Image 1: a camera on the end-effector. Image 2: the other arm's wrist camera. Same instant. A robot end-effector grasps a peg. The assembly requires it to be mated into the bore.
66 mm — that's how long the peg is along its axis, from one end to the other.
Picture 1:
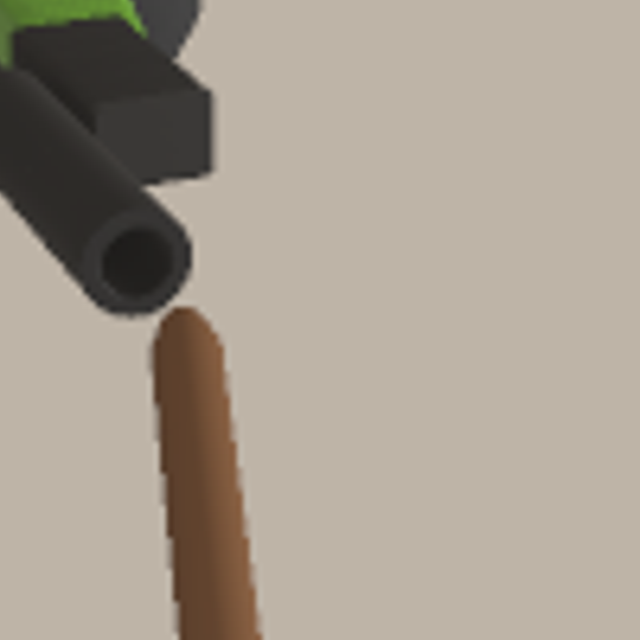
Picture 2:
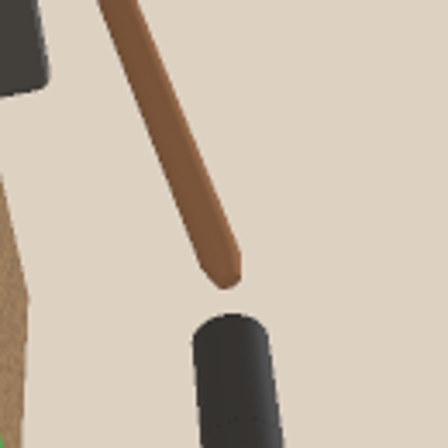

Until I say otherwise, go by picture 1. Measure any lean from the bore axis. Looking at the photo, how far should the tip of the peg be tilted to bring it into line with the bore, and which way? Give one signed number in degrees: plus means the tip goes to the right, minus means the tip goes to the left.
-14°
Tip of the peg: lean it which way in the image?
Left
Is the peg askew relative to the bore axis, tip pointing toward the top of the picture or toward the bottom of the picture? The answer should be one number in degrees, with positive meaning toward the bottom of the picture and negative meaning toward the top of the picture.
-15
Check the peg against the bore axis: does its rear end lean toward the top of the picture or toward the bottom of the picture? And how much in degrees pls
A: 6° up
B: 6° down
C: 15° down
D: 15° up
C
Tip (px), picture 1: (182, 323)
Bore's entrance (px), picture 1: (137, 263)
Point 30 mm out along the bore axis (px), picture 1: (299, 438)
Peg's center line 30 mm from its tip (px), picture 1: (219, 635)
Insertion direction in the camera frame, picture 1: [-0.24, -0.43, 0.87]
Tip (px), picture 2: (229, 281)
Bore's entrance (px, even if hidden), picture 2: (230, 341)
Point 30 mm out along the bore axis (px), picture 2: (210, 170)
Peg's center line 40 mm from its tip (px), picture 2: (126, 24)
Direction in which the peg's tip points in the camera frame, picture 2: [0.26, 0.80, -0.55]
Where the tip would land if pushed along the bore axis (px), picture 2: (235, 332)
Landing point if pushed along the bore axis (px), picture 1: (143, 281)
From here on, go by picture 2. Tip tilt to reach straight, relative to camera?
17° toward the camera.
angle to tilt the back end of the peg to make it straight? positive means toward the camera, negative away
-17°
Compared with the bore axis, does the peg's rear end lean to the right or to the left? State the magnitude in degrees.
Left, 13°
